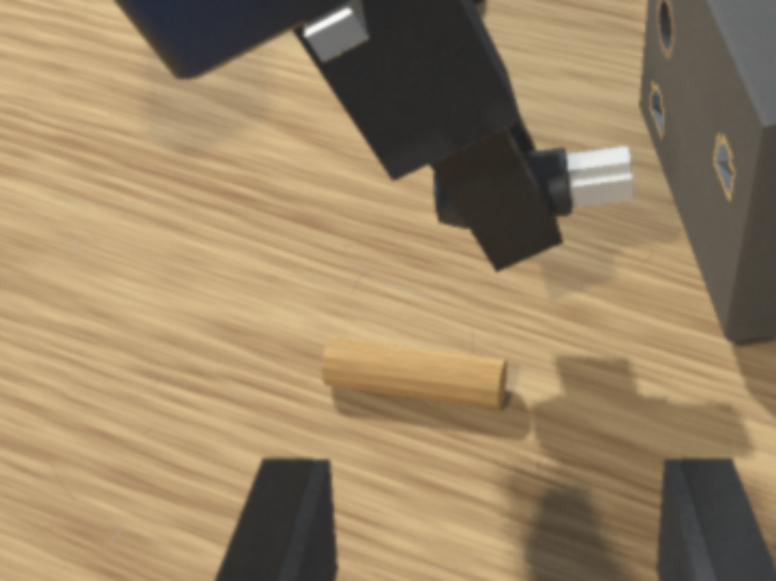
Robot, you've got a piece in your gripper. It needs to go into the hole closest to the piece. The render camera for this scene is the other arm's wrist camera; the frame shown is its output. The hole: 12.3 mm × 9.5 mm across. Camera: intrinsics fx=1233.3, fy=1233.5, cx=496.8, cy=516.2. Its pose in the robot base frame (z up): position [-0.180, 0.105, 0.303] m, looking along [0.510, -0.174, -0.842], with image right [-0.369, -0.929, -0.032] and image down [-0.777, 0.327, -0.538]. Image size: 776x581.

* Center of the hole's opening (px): (724, 167)
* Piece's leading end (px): (630, 172)
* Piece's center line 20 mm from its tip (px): (548, 183)
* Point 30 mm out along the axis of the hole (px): (601, 186)
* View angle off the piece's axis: 88 degrees
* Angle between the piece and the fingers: 75 degrees
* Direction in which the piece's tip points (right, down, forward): [0.99, -0.11, -0.09]
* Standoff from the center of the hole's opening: 21.6 mm
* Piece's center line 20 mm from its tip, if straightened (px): (549, 185)
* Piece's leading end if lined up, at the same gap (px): (635, 180)
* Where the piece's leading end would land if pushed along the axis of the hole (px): (718, 159)
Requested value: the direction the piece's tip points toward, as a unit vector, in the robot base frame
[-0.33, -0.94, 0.11]
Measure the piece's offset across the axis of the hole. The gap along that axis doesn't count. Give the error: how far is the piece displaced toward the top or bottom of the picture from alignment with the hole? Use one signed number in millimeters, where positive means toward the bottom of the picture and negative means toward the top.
-2.0 mm
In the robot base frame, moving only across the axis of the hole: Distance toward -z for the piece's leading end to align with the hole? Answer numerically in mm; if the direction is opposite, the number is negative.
-1.5
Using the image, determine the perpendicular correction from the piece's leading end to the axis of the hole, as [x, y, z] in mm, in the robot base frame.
[-4.4, 0.9, 1.5]
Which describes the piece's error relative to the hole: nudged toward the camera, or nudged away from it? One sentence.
It's nudged away from the camera.
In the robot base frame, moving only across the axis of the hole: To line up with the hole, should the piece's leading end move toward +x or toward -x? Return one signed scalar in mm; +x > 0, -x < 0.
-4.4
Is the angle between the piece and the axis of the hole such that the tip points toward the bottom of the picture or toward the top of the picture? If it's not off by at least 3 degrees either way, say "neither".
neither
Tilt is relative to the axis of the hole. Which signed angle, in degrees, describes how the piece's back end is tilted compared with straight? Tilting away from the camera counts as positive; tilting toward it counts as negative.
+10°
